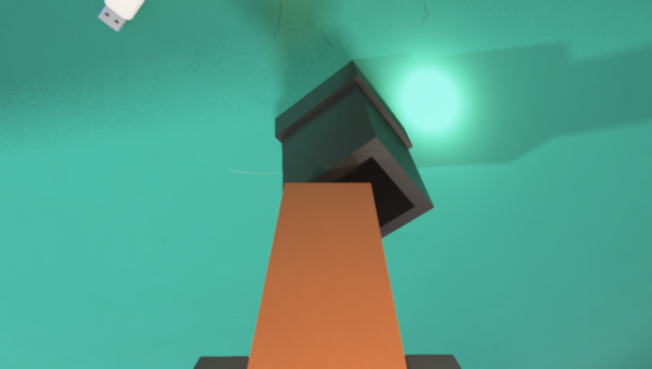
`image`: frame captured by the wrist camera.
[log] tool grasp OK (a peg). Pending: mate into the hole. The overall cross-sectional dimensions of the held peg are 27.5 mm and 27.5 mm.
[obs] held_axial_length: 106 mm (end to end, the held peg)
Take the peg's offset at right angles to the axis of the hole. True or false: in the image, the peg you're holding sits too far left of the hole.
True
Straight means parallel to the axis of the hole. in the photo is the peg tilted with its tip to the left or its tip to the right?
right
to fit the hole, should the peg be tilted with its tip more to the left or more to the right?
left
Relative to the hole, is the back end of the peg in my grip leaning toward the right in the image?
No
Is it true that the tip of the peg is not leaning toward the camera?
Yes
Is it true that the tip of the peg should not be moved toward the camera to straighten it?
No
